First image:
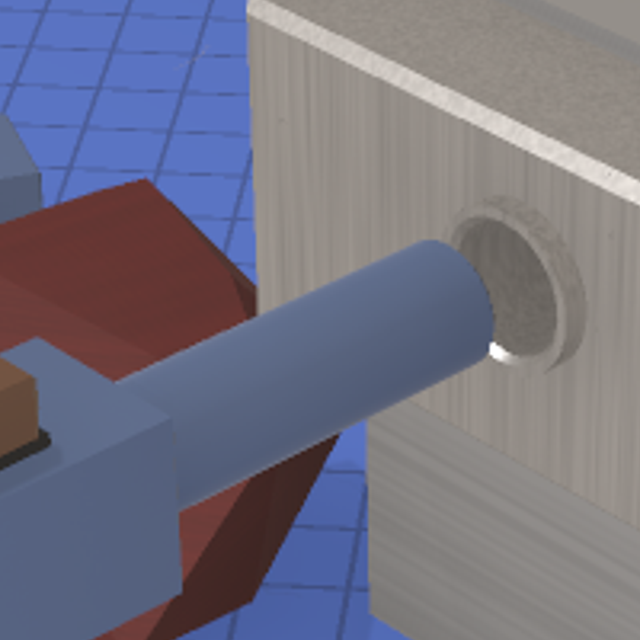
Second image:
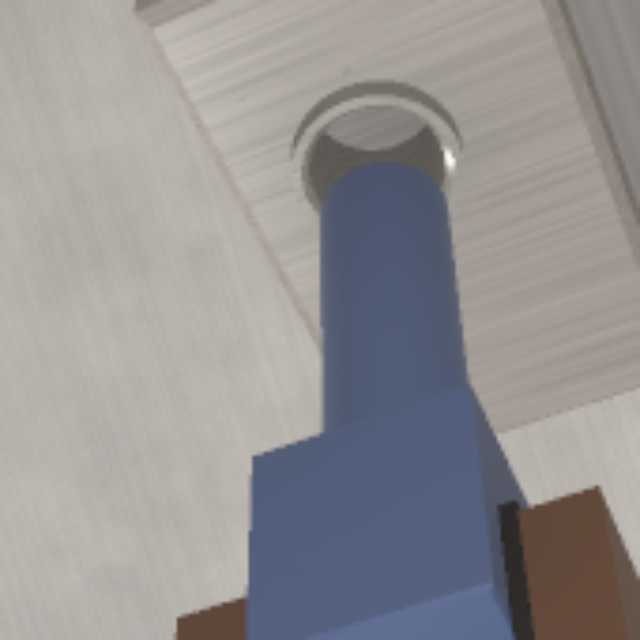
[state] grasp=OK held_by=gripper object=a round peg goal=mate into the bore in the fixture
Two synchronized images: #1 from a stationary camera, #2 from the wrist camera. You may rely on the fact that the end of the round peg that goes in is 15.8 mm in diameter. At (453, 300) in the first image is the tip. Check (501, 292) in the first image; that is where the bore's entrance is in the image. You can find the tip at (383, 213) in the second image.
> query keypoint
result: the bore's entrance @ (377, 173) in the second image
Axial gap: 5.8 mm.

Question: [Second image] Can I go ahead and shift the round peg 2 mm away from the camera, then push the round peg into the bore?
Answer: Not yet. That move goes the wrong way. Shift the round peg 2 mm towards the camera. Then slide it straight in.
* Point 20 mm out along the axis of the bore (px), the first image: (376, 351)
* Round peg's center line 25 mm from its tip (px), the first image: (294, 376)
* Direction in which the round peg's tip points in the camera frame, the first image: [0.70, -0.42, 0.58]
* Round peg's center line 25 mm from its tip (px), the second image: (391, 337)
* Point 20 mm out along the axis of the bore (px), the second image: (383, 266)
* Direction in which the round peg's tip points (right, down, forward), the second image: [-0.01, -0.69, 0.72]
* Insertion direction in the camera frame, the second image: [0.00, -0.69, 0.72]
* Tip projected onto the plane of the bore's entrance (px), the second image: (382, 188)
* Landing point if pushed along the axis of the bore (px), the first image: (488, 283)
